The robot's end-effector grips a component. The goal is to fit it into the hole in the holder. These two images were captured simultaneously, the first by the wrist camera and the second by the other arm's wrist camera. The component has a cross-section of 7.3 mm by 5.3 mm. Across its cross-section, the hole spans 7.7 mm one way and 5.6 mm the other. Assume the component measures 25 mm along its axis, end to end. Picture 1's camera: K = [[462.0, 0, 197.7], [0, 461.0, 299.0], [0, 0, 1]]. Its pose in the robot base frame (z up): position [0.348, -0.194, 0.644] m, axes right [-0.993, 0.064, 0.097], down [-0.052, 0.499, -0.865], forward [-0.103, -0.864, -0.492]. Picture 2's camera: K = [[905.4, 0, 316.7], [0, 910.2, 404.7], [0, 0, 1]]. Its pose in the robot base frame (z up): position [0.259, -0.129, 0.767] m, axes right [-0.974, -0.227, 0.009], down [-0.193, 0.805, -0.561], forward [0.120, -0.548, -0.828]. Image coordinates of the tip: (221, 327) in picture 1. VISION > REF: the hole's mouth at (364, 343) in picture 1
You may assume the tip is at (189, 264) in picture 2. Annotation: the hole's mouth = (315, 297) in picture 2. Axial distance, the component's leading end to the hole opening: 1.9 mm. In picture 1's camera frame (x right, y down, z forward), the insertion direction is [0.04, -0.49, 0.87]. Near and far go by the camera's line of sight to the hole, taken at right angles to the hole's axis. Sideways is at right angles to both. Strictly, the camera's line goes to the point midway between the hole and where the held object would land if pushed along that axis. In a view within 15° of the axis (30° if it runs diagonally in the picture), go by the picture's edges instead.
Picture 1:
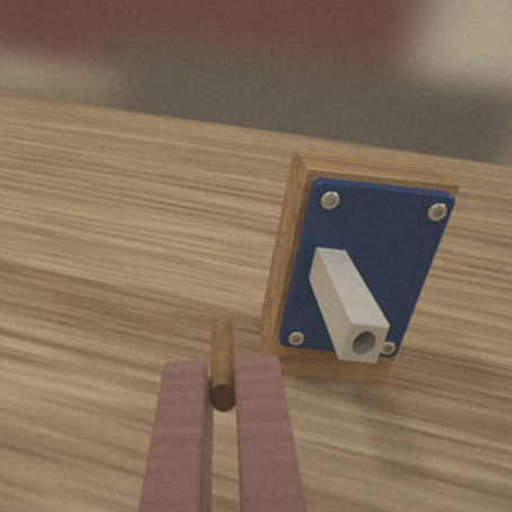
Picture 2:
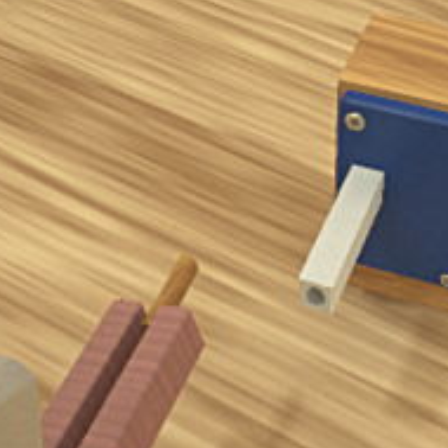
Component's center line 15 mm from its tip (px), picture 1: (222, 366)
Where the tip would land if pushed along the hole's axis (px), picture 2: (192, 259)
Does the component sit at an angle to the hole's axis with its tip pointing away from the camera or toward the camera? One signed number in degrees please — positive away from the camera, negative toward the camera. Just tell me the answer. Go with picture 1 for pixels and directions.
-1
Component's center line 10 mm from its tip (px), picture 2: (174, 290)
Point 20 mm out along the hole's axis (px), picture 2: (289, 353)
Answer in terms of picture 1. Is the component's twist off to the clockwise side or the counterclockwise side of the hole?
counterclockwise
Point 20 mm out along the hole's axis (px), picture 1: (389, 398)
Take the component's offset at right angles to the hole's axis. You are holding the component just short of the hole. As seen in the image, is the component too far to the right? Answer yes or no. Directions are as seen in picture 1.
No
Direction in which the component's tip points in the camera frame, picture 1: [0.03, -0.50, 0.87]
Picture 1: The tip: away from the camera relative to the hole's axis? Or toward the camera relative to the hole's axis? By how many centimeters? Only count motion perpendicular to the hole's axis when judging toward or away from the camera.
1.5 cm toward
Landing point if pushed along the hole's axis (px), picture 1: (221, 323)
